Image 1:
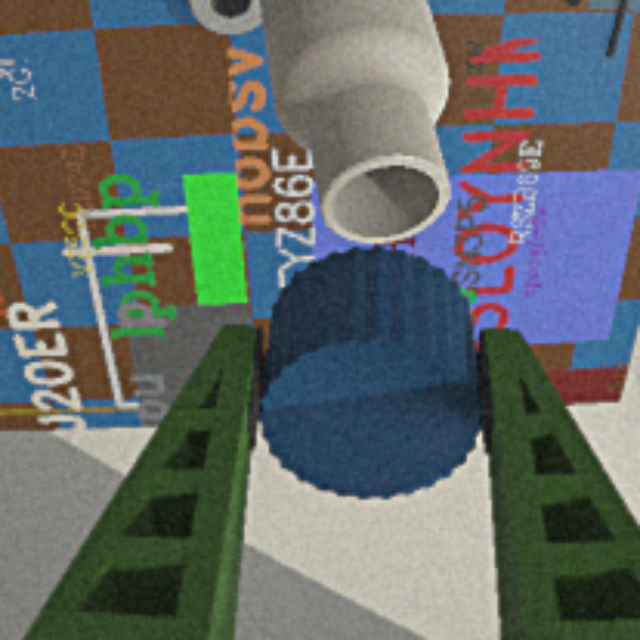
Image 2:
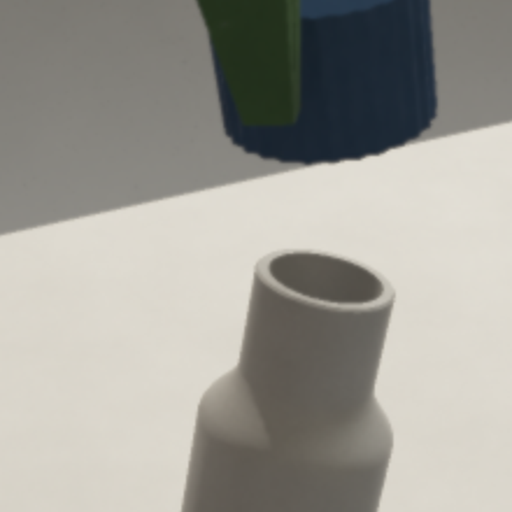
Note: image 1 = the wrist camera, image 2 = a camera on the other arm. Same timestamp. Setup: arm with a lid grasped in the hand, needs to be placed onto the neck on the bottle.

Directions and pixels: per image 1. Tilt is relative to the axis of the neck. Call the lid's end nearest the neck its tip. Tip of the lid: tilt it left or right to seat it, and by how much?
Left by 7°
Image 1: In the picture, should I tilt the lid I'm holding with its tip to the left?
Yes
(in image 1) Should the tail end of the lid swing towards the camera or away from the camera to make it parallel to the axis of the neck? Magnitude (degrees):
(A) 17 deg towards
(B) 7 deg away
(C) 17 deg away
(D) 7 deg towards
C
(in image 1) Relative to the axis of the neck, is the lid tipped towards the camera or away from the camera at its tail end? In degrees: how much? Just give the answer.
Towards, 17 deg
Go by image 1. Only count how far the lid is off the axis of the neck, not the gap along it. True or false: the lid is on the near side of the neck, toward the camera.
True
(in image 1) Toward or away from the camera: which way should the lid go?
Away from the camera
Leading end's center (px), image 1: x=371, y=329
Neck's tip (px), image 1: x=386, y=202
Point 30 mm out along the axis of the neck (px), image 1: x=423, y=377
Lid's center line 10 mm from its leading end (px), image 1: x=371, y=381
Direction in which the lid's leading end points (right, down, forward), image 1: [0.01, -0.59, 0.81]
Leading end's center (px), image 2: x=330, y=115
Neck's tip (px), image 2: x=326, y=277
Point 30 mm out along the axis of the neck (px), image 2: x=370, y=60
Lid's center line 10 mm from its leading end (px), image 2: x=321, y=37
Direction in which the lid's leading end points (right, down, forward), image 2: [0.04, 0.76, 0.65]
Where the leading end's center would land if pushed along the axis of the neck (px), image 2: x=297, y=288
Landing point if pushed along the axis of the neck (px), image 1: x=345, y=193
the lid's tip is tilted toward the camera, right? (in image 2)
no
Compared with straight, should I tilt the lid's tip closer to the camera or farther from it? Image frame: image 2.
Closer to the camera.
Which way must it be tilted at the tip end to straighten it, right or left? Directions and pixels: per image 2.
left
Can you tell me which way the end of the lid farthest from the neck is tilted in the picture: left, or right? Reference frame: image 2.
Left
